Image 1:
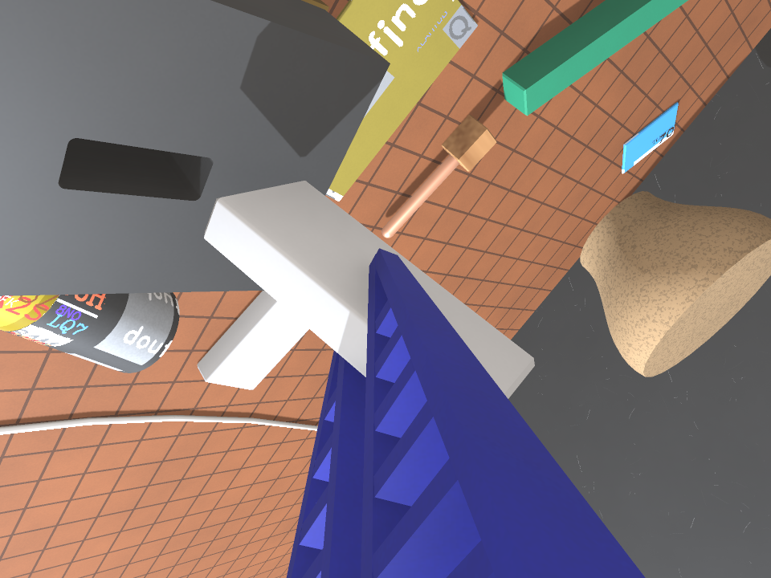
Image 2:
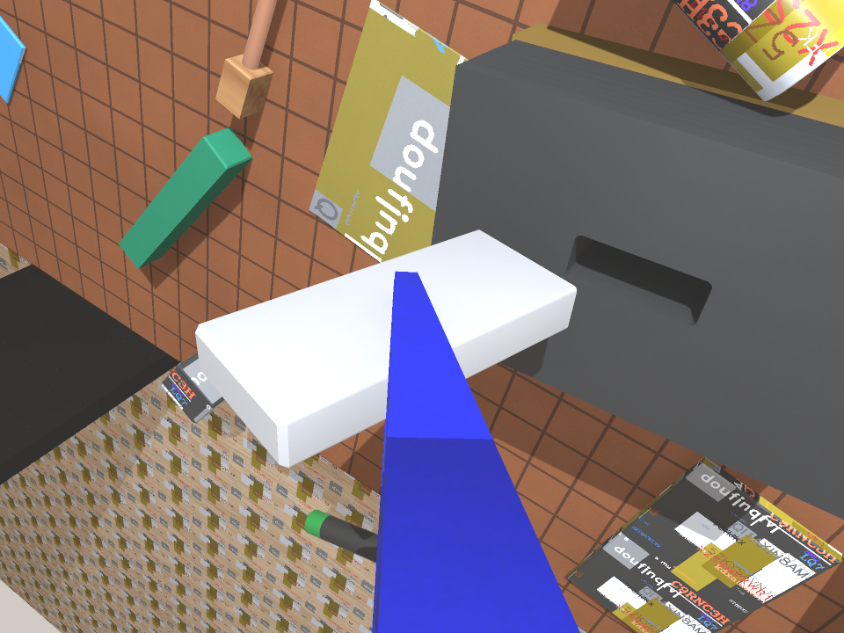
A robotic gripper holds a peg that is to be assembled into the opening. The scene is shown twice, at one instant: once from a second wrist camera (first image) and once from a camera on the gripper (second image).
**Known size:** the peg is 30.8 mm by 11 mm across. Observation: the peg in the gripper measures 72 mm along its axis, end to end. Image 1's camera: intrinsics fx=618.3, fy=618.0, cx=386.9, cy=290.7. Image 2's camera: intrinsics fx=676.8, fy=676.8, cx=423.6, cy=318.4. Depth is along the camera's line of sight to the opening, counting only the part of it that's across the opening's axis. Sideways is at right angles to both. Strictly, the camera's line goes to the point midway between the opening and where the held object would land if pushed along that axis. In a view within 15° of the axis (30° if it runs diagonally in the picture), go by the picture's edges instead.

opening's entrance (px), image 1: [140, 172]
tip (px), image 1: [255, 205]
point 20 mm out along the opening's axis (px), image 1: [175, 226]
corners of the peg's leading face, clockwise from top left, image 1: [216, 198], [299, 181], [286, 210], [204, 231]
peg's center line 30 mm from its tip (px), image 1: [350, 282]
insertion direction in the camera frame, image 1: [-0.55, -0.65, 0.52]
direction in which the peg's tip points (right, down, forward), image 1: [-0.75, -0.61, 0.25]
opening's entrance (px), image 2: [634, 280]
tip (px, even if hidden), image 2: [523, 275]
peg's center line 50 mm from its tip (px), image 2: [341, 351]
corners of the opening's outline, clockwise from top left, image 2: [576, 233], [714, 283], [694, 327], [564, 276]
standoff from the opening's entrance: 0.0123 m
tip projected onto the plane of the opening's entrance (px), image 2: [544, 254]
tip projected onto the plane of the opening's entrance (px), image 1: [232, 175]

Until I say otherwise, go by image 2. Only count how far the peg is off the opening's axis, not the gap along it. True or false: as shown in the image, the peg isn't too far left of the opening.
False

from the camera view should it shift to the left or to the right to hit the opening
to the right

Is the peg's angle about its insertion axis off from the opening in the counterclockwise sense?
Yes.

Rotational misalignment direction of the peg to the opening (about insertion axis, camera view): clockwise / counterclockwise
counterclockwise

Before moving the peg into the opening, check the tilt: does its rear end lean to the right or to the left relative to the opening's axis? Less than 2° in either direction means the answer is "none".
left

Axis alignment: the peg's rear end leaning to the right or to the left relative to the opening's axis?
left
